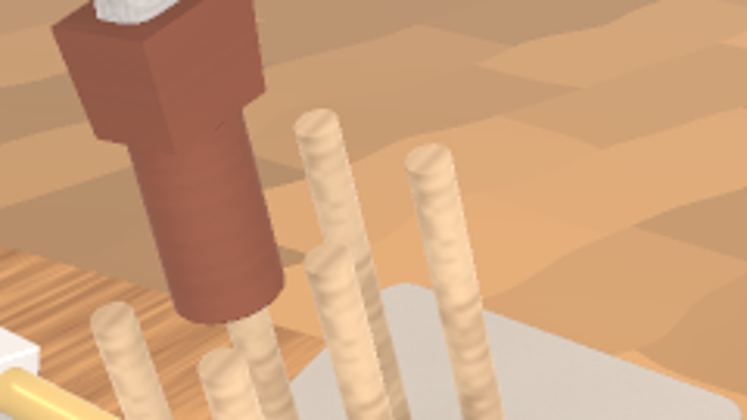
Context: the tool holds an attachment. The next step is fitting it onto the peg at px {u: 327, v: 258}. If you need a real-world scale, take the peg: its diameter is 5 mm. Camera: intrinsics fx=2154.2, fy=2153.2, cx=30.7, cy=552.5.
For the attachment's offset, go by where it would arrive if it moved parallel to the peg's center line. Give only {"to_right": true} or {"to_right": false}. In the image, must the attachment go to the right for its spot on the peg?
{"to_right": true}
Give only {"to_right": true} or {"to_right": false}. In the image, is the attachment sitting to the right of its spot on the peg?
{"to_right": false}
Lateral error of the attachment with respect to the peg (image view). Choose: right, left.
Left
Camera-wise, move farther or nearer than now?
Farther
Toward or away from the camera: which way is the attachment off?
Toward the camera
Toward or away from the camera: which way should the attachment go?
Away from the camera
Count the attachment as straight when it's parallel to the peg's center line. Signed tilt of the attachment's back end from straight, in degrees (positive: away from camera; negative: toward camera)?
+10°
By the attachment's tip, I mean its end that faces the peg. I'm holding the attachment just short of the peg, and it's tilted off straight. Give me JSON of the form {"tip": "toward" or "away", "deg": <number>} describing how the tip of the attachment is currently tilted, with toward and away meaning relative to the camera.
{"tip": "toward", "deg": 10}
